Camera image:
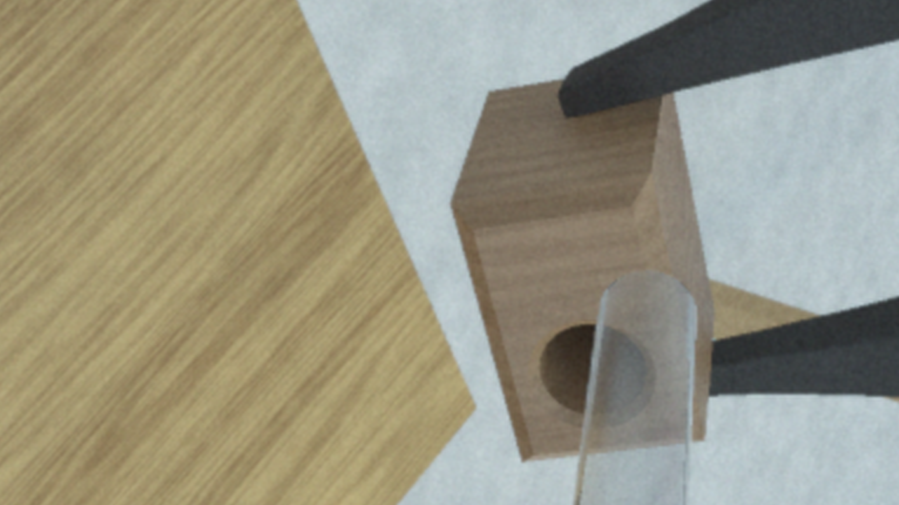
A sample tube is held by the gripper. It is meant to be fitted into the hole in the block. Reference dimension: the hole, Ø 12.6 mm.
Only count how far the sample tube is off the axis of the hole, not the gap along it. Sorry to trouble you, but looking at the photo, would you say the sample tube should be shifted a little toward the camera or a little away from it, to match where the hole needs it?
away
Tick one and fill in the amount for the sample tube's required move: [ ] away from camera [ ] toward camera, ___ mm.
Away from camera, 18 mm
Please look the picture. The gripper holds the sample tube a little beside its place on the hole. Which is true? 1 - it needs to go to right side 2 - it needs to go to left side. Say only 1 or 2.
2
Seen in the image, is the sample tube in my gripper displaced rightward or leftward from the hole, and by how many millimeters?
Rightward, 5 mm
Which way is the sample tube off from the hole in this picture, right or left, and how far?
Right, 5 mm
